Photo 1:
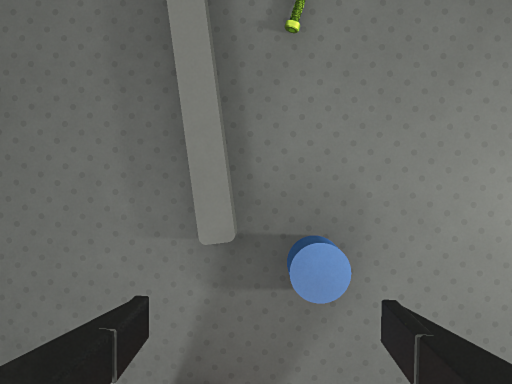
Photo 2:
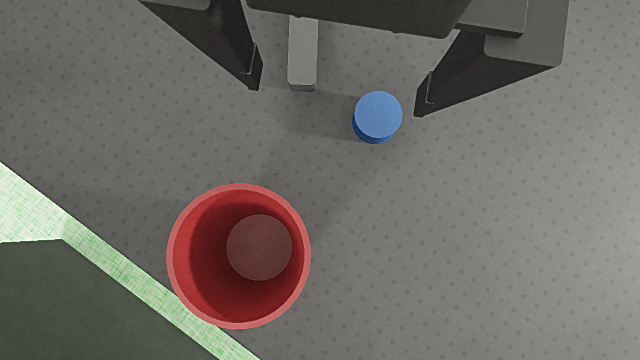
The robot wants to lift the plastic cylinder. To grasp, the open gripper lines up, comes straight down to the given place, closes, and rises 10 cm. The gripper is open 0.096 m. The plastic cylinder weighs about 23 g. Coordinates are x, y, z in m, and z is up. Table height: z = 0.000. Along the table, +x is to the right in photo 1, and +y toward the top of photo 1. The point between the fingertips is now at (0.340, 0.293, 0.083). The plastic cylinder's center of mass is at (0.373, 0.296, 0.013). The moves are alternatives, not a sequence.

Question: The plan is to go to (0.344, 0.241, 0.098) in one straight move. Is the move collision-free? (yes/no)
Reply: yes

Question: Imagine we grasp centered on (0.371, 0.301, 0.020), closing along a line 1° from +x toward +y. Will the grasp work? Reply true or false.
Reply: true

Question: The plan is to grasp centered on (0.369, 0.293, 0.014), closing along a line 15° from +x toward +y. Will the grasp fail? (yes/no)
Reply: no

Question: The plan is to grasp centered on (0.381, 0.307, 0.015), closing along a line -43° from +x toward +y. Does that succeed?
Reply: Yes

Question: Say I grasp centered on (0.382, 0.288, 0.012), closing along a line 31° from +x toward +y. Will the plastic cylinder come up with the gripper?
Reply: Yes.

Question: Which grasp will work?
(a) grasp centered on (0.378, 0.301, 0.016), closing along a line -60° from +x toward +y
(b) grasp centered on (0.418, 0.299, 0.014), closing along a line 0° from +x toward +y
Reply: (a)
